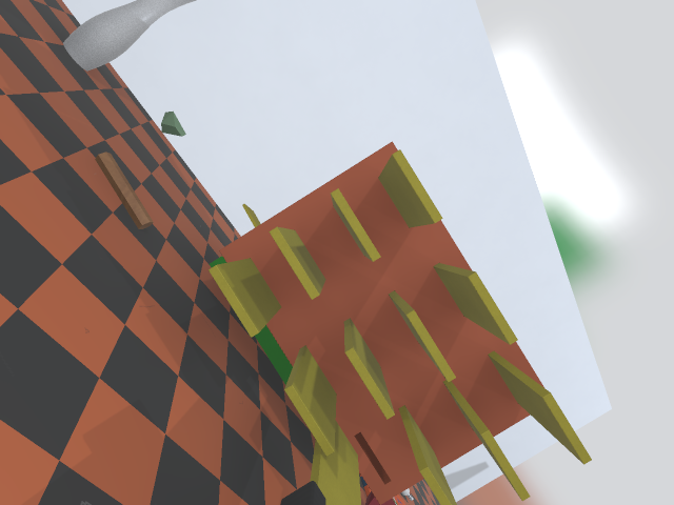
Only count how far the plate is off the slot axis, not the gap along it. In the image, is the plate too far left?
Yes
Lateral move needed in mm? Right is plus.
16.7 mm
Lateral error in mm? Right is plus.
-16.7 mm
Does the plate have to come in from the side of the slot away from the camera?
No
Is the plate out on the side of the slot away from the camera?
No
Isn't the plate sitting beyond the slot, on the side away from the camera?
No
